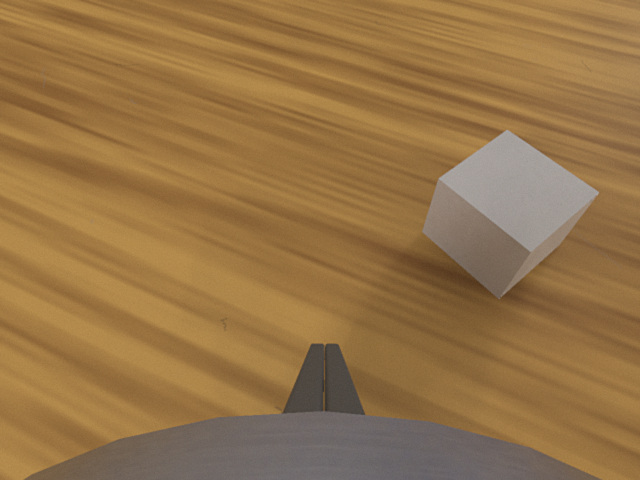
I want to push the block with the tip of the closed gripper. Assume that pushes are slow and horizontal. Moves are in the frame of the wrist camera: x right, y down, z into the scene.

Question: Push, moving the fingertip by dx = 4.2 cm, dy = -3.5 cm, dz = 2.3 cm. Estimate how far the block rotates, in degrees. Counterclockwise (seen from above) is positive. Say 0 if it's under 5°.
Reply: -11

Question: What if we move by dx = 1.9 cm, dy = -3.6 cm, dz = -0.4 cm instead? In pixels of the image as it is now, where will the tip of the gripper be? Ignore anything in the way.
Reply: [400, 215]

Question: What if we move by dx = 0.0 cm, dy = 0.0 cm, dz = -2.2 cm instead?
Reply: [325, 385]
